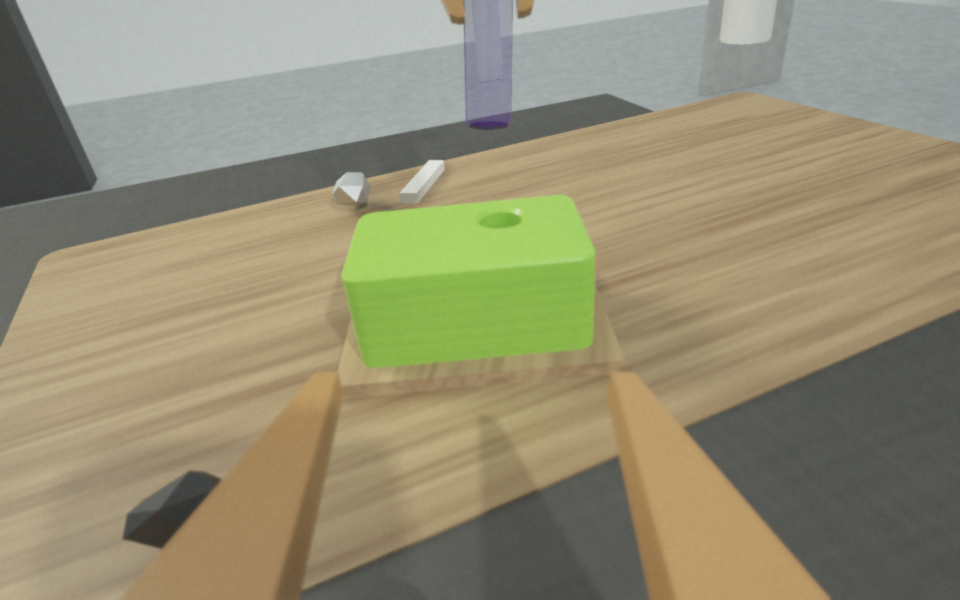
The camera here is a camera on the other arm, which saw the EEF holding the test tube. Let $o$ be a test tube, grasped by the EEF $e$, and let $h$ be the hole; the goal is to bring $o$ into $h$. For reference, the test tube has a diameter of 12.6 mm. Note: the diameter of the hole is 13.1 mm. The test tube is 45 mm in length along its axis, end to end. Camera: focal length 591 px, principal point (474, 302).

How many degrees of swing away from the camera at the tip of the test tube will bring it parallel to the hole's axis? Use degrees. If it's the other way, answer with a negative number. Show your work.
If it were straight, the test tube would be seen about 74° from end-on
It's seen about 78° from end-on
Its top leans 78 - 74 = 4° away from the camera, so its tip points towards the camera
=> 4

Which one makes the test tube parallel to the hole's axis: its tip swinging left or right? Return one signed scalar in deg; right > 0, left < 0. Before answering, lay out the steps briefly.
Tip at (488, 125)
30 mm back along its center line: (488, 3)
If it were straight, that would be at (479, 4)
The difference has a component of 8.6 px right
At about 4.01 px/mm, that's 8.6 / 4.01 = 2.1 mm
Its top leans asin(2.1 / 30) = 4° that way, so its tip points left
=> 4
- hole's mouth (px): (500, 217)
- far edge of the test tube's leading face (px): (488, 120)
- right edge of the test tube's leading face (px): (509, 124)
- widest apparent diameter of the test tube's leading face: 41 px
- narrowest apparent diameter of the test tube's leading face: 9 px
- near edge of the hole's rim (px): (501, 226)
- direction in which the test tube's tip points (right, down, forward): [0.02, 0.88, 0.48]
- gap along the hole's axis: 29.1 mm
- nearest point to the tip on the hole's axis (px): (493, 122)
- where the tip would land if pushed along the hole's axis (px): (495, 221)
